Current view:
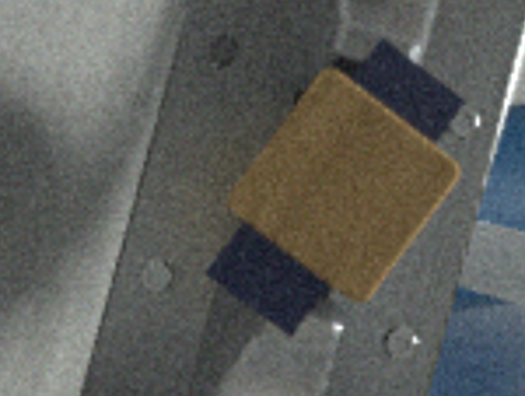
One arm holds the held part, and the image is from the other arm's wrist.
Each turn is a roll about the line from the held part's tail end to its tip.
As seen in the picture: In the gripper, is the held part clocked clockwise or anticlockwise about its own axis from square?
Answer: Clockwise
